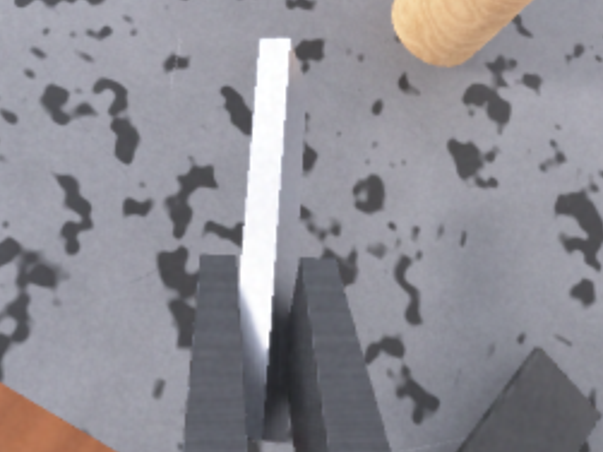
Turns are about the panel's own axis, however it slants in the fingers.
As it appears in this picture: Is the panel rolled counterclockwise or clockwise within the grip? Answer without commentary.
Counterclockwise

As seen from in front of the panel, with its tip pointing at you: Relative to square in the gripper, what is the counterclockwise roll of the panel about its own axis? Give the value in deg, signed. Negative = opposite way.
-18

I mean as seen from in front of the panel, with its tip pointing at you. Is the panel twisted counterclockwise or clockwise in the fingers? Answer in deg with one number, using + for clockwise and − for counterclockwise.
+18
